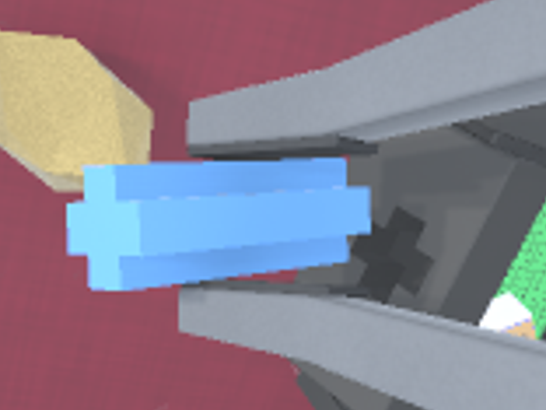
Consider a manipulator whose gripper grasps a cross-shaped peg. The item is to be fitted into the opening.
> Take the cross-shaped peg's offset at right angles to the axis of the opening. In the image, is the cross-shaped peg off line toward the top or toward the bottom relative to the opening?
Toward the top
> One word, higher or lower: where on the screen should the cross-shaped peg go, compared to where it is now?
lower
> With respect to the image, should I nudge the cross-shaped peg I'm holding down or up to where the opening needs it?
down
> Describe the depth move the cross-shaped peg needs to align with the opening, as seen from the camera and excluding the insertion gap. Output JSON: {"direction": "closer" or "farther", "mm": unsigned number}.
{"direction": "farther", "mm": 1.9}
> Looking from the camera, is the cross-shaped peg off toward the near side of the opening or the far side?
Near side
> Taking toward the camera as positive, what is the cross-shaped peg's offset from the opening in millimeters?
1.9 mm
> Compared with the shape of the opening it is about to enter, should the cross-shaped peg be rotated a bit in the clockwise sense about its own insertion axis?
Yes
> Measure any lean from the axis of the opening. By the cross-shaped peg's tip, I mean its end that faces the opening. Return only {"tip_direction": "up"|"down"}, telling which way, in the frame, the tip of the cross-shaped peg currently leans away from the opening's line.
{"tip_direction": "up"}
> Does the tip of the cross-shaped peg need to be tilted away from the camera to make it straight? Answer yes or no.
yes
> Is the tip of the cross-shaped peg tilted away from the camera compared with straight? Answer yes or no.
no
